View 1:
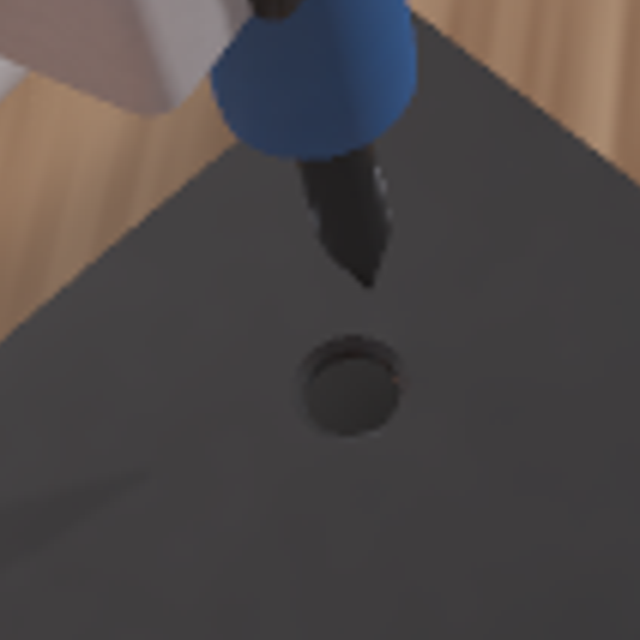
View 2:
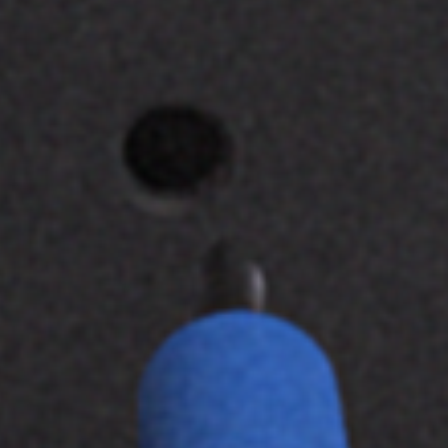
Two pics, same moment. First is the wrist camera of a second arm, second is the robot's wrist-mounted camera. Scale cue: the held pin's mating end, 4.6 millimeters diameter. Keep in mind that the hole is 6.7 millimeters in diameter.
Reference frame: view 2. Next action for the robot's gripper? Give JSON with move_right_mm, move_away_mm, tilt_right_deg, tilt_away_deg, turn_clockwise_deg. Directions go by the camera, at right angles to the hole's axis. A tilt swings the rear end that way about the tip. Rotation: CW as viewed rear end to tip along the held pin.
{"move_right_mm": -2.4, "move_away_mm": -1.2, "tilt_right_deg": 0, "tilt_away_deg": 3, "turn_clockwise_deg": 0}
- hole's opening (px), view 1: x=351, y=387
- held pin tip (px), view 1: x=368, y=285
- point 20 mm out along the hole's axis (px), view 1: x=323, y=240
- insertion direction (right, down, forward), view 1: [-0.04, 0.42, 0.91]
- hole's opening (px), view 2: x=172, y=158
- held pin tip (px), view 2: x=220, y=244
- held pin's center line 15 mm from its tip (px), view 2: x=231, y=345
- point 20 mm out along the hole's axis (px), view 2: x=185, y=295
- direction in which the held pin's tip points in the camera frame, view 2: [-0.01, -0.52, 0.85]
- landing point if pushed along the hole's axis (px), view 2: x=210, y=170
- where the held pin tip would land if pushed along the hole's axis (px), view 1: x=380, y=364
